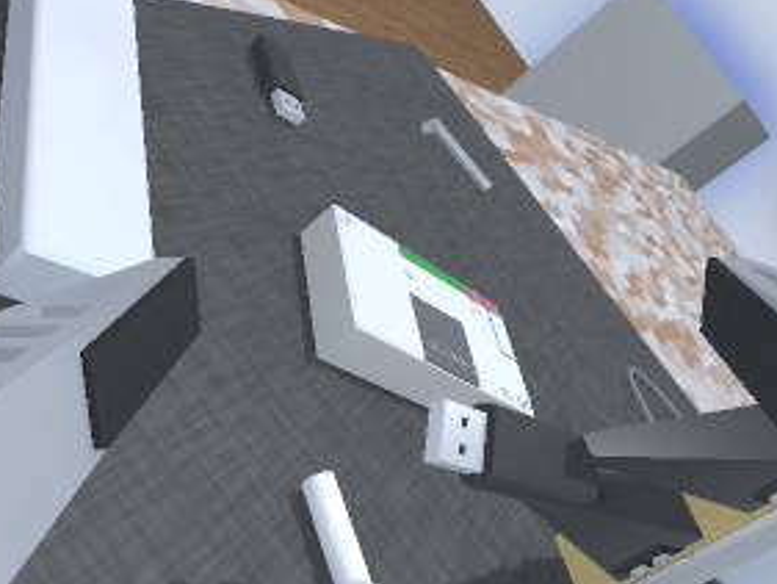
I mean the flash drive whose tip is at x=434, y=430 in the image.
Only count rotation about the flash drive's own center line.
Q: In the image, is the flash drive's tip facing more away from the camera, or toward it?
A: Toward
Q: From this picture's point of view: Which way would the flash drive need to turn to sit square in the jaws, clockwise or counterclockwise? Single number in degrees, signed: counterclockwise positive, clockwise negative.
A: 25.9
